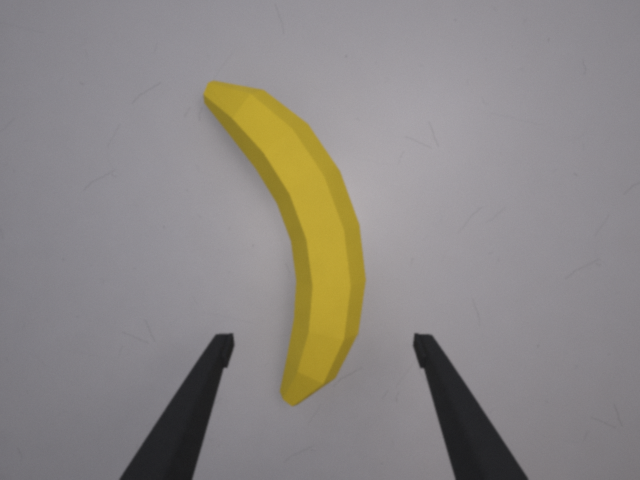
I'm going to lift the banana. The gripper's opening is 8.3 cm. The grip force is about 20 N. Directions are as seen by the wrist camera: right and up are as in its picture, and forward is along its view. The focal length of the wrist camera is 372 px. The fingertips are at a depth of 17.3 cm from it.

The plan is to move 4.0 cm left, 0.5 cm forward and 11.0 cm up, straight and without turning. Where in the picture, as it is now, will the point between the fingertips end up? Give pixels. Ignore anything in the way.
(240, 106)

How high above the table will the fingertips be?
2.2 cm

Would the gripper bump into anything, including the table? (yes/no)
no

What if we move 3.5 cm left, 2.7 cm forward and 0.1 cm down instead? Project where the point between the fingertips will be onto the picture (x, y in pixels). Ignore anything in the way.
(258, 327)

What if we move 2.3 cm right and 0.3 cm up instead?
(372, 333)

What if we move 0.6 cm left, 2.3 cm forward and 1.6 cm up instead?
(312, 297)

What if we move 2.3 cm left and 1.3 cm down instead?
(274, 367)

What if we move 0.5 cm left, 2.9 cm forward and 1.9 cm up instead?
(314, 289)

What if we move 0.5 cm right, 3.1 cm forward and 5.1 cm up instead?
(331, 231)
